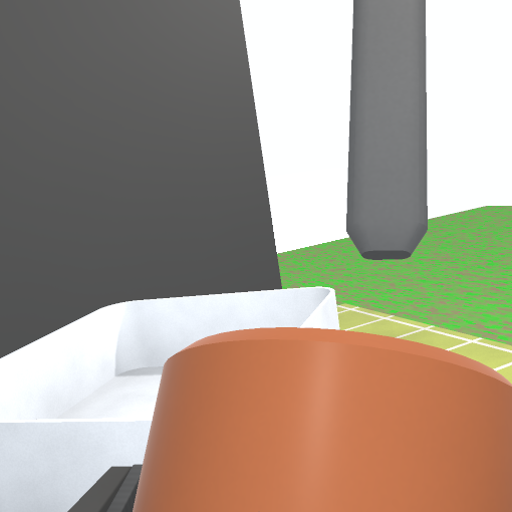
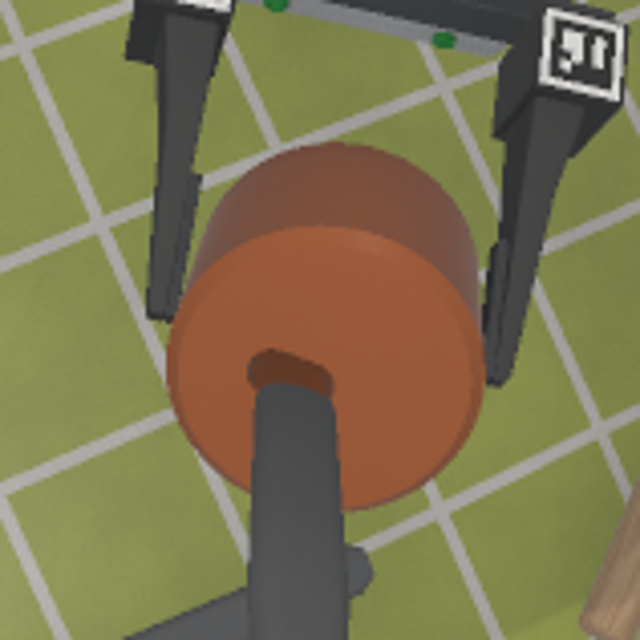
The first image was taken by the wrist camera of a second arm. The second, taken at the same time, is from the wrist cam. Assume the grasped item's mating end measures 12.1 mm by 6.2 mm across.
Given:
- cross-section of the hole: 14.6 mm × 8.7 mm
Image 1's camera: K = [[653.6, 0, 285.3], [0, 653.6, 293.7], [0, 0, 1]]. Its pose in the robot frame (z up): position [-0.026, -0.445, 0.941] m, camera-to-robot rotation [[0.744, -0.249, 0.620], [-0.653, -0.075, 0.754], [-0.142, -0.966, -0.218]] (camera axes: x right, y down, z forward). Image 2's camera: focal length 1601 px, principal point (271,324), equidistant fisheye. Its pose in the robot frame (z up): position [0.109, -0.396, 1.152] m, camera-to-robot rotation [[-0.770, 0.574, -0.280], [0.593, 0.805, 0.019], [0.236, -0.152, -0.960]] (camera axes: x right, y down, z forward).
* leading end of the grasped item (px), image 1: (386,255)
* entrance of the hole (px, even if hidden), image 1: (379,390)
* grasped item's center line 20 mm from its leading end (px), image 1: (387,136)
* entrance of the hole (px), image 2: (290,379)
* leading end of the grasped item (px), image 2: (294,397)
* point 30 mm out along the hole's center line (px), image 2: (274,473)
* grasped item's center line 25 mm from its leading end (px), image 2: (296,471)
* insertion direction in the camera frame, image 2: [0.09, -0.42, 0.90]
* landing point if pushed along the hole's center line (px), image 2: (303,343)
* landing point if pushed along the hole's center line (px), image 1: (375,376)
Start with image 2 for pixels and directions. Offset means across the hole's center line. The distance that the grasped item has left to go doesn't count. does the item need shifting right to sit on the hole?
no
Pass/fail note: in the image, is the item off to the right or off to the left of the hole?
Off to the right
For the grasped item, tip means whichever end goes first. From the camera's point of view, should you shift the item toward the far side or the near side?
The far side
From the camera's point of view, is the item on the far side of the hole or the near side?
The near side
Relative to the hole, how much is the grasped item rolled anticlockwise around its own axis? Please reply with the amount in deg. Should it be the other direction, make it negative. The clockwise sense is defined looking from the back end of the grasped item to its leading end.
4
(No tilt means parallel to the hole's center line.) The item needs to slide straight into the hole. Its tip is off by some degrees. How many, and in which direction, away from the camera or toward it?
5 degrees, away from the camera.
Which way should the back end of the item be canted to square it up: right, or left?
It should be canted left.
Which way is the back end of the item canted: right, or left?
It's canted right.
